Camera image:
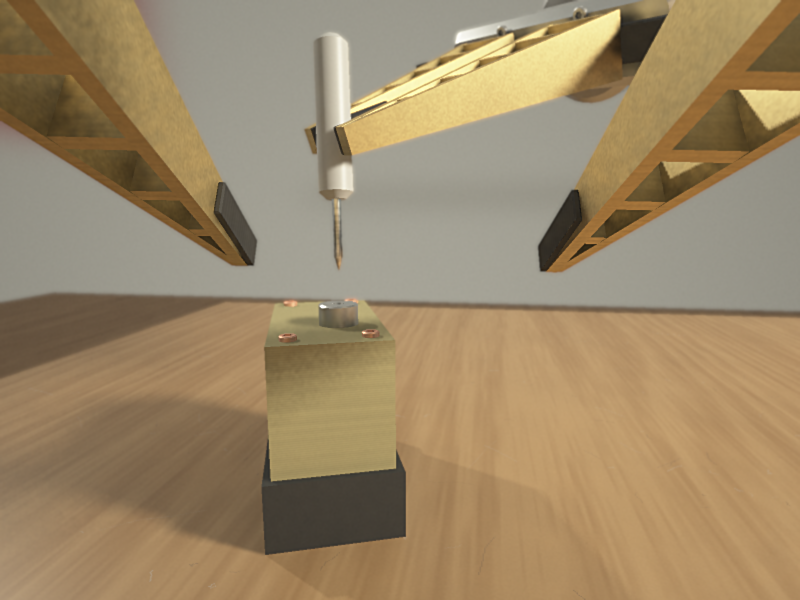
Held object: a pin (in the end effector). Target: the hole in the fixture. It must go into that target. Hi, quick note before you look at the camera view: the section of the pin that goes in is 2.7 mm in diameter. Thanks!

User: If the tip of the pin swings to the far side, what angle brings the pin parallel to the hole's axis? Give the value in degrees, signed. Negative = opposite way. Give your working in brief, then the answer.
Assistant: If it were straight, the pin would be seen about 84° from end-on
It's seen about 91° from end-on
Its rear end leans 91 - 84 = 7° to the far side, so its tip points to the near side
Answer: 7
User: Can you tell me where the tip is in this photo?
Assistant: (338, 270)
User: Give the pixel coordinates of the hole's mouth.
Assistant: (338, 303)
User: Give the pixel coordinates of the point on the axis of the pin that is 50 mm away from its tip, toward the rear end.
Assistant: (332, 92)
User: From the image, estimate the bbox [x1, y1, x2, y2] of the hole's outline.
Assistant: [332, 302, 343, 304]
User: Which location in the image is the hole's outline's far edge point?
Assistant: (338, 302)
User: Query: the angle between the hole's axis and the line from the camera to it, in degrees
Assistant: 80 degrees
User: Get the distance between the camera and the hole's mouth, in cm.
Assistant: 14.7 cm
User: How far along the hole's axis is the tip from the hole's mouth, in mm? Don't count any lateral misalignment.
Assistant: 9.7 mm
